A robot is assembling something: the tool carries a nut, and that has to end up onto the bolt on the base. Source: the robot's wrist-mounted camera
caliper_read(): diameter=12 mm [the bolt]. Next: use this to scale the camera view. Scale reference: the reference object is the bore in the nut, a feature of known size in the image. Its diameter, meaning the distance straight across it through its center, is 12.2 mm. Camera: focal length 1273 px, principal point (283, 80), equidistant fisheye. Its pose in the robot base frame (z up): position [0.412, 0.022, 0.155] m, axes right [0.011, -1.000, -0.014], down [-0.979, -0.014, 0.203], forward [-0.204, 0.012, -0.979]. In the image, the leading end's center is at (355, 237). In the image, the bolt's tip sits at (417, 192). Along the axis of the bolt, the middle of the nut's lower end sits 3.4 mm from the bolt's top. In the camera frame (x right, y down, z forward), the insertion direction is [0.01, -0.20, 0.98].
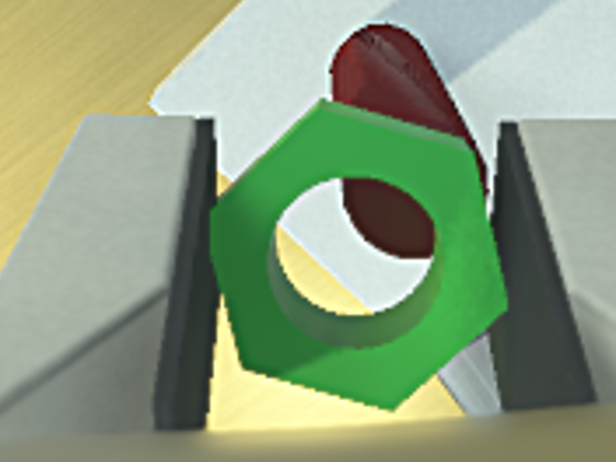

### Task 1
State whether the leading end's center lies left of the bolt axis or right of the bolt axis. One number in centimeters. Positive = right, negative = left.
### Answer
-0.54
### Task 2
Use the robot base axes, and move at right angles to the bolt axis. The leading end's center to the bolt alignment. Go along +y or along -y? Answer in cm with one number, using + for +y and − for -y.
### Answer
-0.49
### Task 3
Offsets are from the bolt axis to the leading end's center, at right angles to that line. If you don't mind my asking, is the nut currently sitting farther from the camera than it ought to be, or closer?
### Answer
farther
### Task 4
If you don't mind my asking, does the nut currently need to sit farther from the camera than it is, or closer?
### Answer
closer
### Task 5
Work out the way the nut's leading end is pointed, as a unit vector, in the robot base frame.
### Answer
[-0.15, -0.04, -0.99]
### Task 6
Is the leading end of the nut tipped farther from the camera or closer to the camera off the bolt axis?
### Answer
farther
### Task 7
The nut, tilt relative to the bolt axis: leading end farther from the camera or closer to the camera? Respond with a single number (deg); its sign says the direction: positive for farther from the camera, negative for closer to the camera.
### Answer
8.8
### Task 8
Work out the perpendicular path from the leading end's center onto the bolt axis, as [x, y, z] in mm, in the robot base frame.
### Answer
[2.6, -4.9, 0.0]
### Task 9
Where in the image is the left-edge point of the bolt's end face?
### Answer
(345, 207)
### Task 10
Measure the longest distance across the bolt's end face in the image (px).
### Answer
145 px
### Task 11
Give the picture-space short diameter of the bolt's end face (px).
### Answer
137 px
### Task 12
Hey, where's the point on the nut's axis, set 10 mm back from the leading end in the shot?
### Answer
(356, 263)
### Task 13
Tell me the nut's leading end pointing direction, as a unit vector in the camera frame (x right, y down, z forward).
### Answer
[0.05, -0.06, 1.00]
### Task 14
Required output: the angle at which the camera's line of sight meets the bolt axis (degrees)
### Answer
17.6°
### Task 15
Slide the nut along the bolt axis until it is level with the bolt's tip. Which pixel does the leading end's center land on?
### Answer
(354, 223)
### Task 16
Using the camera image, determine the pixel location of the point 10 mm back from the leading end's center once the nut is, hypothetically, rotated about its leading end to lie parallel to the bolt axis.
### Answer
(361, 283)
